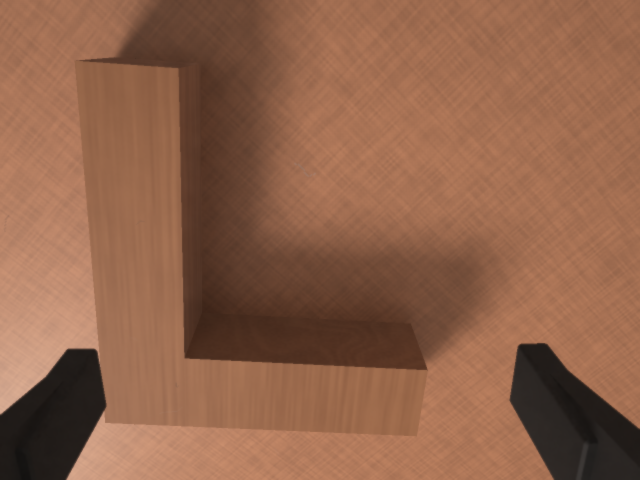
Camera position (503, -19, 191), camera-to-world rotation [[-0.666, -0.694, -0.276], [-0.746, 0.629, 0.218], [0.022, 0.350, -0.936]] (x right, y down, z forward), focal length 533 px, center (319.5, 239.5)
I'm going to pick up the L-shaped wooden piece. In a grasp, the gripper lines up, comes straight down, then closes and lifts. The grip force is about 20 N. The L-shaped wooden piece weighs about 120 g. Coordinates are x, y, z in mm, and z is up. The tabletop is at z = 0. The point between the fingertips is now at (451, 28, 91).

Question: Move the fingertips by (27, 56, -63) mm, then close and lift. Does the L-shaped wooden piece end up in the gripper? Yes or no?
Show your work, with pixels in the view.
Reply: Open fingertips: (0, 312) and (267, 309)
Their height above the table: 28 mm
Way in: clear.
The fingers overlap it by 5 mm from their tips.
Width at the pads: 29 mm
Once gripped, the pads press on it head-on.
Weight: about 120 g
Center of mass: (217, 301), 23 mm horizontally from the middle of where it's gripped
The pads can hold that.
Answer: Yes

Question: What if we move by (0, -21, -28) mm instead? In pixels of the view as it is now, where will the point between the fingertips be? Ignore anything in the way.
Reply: (368, 267)

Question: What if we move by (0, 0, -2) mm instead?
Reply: (309, 370)
